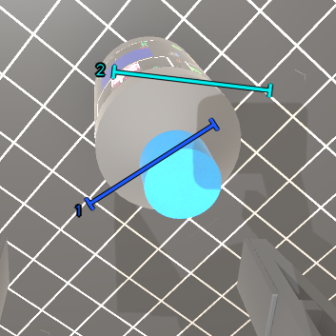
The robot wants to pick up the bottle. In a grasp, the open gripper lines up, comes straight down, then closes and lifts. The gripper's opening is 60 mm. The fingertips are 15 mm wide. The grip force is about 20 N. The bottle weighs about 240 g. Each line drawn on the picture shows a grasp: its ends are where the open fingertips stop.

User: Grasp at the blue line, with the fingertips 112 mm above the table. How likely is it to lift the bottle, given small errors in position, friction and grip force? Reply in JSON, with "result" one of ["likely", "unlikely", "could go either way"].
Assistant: {"result": "likely"}
